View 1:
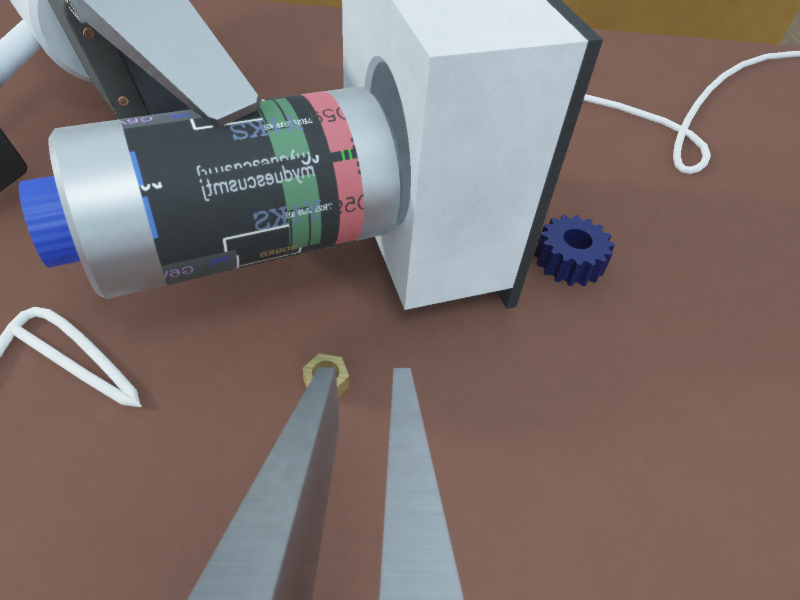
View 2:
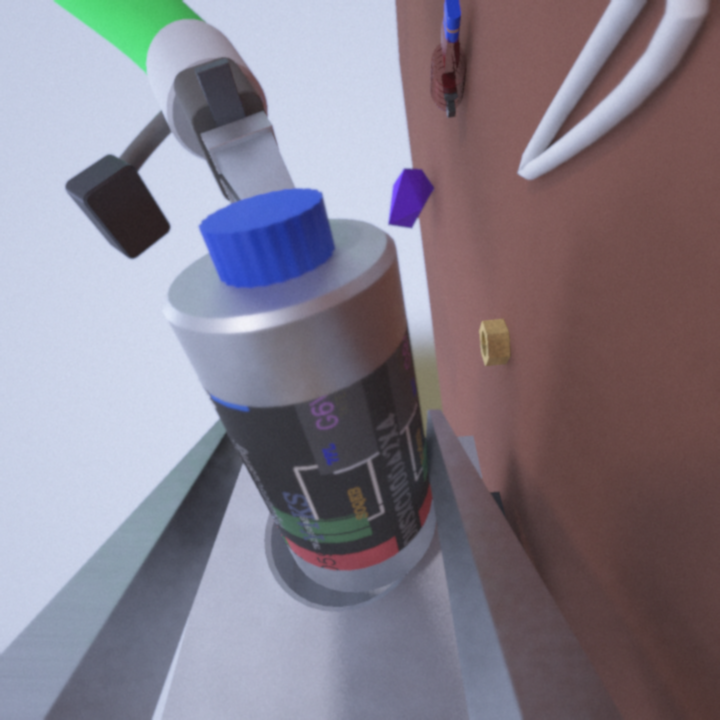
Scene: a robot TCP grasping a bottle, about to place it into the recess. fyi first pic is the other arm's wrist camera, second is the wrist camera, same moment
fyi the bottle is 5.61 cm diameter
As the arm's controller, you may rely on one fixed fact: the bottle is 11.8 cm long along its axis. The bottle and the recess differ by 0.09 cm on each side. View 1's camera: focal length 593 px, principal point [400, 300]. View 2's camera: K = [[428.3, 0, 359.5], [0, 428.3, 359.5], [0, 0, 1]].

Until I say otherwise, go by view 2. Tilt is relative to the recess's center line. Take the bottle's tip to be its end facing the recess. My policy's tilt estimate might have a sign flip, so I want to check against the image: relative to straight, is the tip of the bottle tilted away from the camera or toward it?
The tip is tilted toward the camera.
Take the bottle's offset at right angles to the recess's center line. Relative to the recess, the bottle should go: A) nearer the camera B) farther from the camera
B
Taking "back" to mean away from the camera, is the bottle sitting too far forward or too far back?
too far forward
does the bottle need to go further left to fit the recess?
yes
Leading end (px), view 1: [374, 162]
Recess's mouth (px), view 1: [385, 143]
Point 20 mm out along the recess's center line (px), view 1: [333, 150]
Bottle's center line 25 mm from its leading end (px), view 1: [312, 173]
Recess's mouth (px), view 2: [342, 522]
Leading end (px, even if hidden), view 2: [361, 518]
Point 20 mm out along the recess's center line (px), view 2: [332, 496]
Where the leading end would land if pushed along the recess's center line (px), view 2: [363, 523]
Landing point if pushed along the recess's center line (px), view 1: [383, 160]
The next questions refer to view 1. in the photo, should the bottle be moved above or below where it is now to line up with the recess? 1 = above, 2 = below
1
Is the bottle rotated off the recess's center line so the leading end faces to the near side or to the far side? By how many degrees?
7 degrees to the far side
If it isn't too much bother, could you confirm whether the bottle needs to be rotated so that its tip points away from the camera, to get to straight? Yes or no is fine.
No
